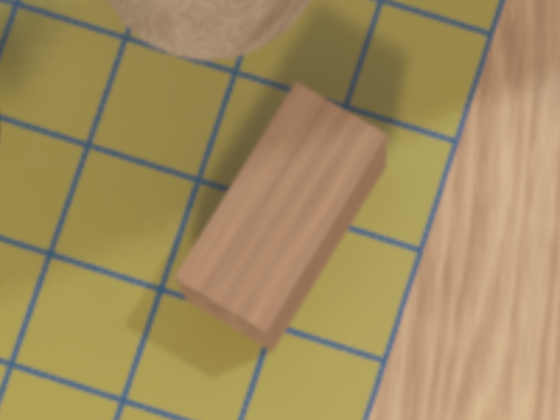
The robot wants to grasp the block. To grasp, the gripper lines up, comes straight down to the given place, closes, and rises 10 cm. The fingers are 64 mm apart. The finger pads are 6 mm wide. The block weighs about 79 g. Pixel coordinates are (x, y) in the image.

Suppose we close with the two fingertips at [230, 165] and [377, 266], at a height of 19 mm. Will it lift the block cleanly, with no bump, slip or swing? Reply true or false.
true
